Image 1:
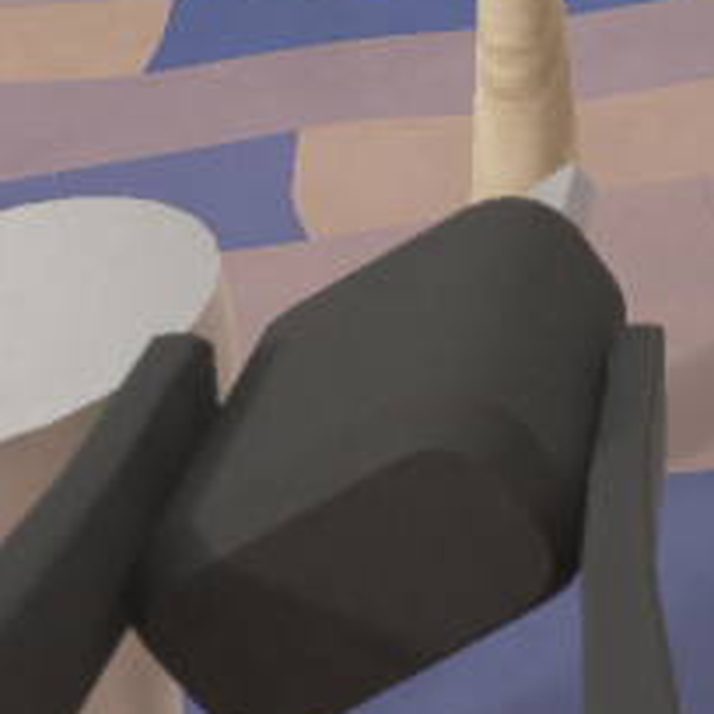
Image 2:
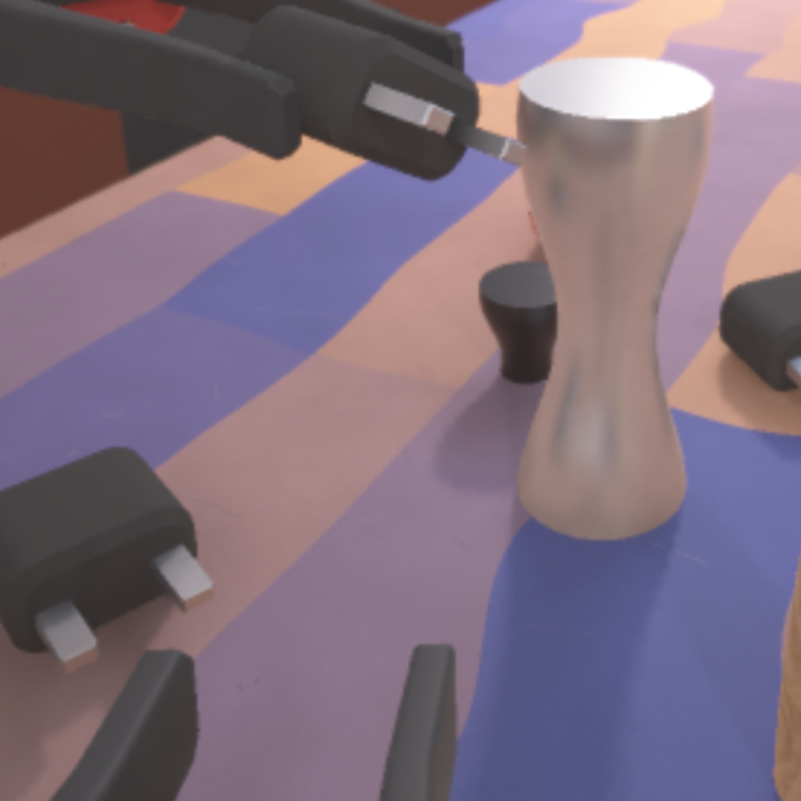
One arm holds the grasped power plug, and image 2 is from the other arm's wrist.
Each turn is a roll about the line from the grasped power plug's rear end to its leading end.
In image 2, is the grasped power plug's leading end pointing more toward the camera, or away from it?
Toward
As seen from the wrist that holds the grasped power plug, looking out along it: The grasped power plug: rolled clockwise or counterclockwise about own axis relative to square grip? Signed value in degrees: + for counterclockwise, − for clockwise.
+32
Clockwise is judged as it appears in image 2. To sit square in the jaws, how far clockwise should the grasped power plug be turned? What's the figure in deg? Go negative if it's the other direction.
-32
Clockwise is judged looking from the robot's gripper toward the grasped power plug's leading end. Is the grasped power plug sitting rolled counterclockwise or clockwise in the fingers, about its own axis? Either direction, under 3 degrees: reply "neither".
Counterclockwise
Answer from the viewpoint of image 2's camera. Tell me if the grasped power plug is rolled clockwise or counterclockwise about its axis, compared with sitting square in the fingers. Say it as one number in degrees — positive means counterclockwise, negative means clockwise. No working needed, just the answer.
-32
